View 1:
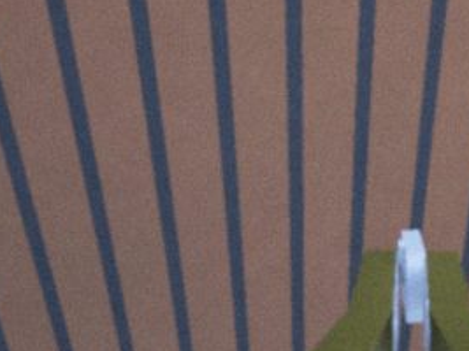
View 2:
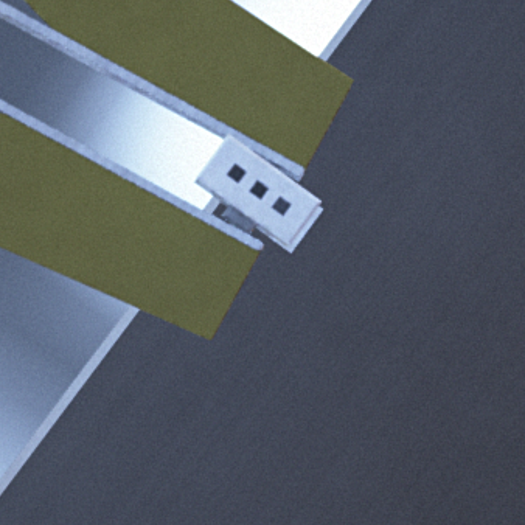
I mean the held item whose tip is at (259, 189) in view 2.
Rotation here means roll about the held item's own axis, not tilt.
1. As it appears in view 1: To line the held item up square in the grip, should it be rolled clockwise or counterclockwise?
Clockwise
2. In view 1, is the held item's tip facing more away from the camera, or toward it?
Away
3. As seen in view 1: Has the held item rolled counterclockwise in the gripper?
Yes
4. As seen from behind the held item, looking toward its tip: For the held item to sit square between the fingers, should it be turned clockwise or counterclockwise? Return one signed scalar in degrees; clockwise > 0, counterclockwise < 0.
7
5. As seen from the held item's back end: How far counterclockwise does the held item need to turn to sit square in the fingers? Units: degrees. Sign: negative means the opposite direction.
-7
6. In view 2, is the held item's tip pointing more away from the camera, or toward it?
Toward
